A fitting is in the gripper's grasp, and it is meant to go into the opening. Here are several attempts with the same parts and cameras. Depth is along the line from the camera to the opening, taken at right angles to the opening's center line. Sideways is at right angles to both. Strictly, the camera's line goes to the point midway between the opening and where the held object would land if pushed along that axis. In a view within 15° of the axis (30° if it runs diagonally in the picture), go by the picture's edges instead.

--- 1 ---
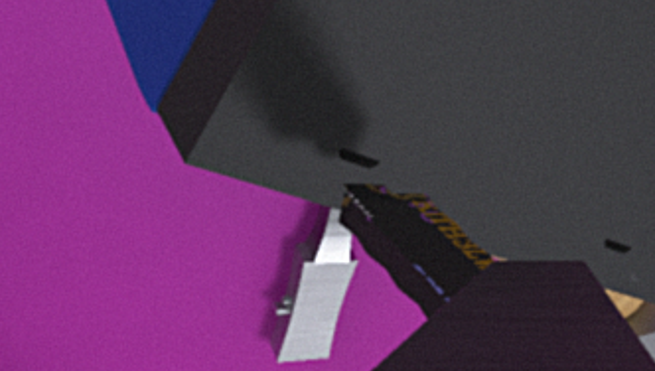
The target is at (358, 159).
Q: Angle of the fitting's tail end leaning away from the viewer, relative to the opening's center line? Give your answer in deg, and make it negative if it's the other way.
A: -3

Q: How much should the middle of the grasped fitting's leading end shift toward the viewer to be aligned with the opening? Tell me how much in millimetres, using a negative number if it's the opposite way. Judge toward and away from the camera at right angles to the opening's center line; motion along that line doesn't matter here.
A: 0

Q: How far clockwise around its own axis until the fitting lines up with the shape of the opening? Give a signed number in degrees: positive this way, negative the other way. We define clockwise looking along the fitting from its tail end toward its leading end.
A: 16

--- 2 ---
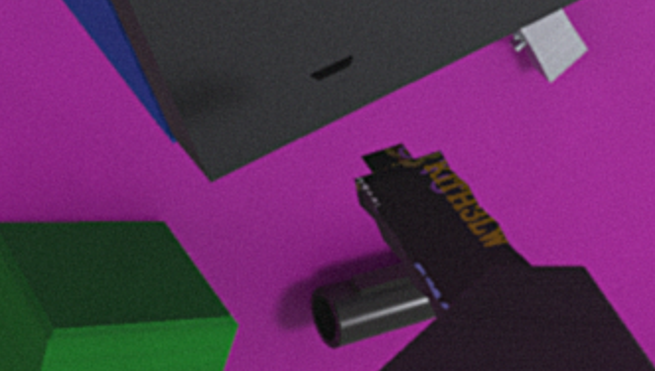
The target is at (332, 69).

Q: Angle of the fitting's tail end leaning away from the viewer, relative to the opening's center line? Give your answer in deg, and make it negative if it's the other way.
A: -1

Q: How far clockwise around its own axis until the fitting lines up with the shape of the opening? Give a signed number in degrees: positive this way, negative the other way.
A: -6

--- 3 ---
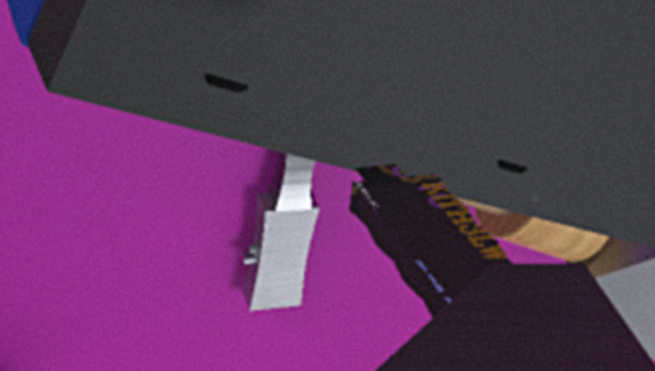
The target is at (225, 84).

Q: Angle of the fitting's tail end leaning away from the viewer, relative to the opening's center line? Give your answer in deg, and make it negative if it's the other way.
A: -2

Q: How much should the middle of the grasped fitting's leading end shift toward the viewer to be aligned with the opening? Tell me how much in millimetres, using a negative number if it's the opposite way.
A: 5

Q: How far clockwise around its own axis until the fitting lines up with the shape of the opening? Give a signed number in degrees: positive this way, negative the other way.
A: 20

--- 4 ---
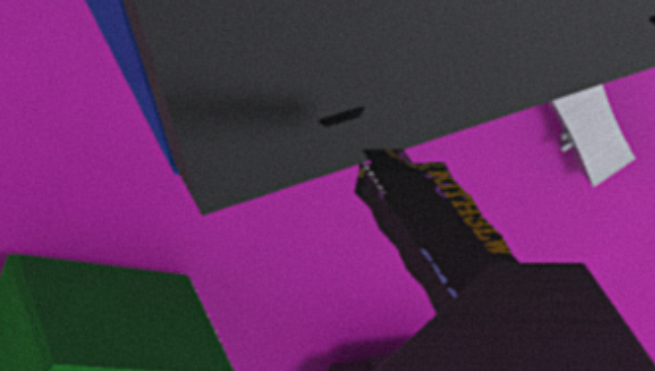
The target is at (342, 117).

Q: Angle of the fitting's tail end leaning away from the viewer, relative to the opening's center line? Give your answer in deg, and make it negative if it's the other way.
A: 5

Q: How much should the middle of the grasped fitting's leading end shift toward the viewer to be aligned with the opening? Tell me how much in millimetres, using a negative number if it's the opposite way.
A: 1

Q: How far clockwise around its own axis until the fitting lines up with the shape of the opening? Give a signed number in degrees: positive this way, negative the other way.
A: -20

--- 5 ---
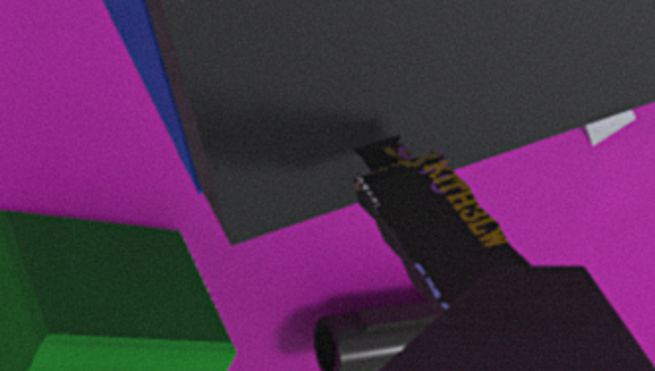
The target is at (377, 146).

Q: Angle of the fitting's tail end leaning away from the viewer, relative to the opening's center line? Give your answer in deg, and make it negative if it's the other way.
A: 0

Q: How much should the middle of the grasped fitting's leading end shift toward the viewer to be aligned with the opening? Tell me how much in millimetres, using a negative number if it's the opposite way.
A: 0

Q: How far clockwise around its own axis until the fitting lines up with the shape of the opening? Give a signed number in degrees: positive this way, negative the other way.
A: 0

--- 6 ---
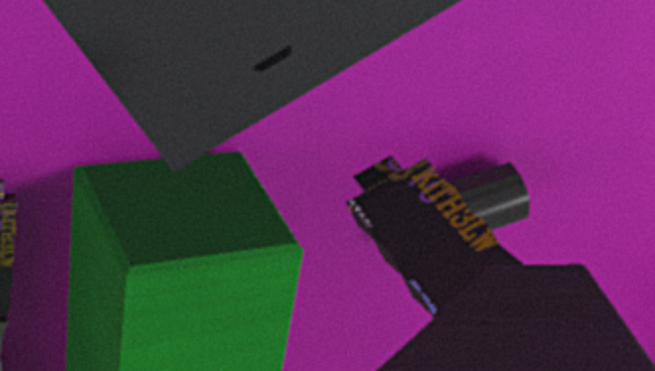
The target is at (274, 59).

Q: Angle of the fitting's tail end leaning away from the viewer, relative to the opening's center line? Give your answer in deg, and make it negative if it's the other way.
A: -1

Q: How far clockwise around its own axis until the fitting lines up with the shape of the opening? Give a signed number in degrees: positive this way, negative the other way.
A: -5

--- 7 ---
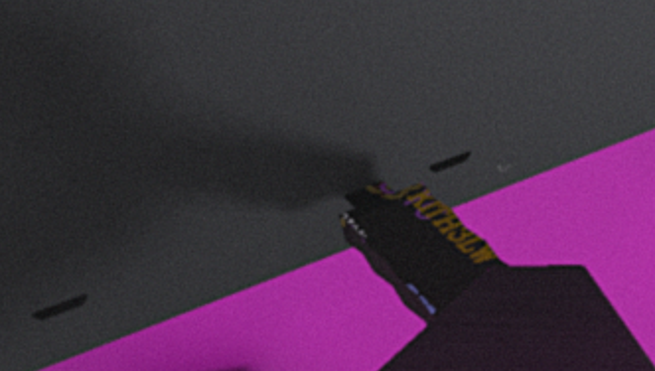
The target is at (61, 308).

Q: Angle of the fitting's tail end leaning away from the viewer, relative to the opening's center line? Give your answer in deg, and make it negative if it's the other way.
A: -6

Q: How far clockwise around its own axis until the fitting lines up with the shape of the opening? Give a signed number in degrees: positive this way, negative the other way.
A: 1

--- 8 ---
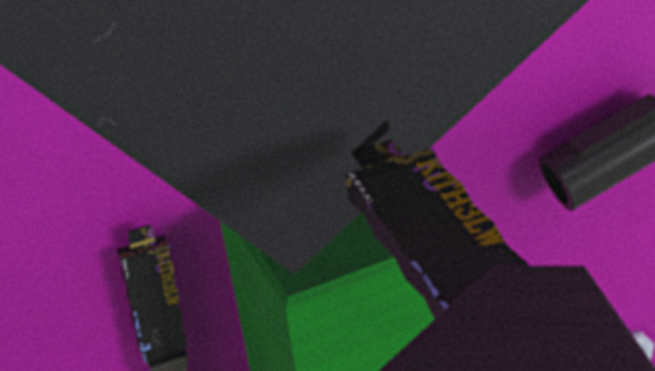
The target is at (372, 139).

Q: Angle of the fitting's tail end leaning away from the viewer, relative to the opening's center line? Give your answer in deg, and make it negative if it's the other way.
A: 2

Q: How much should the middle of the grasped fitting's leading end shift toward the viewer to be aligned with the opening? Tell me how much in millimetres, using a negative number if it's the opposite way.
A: -3

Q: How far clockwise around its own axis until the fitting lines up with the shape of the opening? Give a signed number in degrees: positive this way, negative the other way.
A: -33
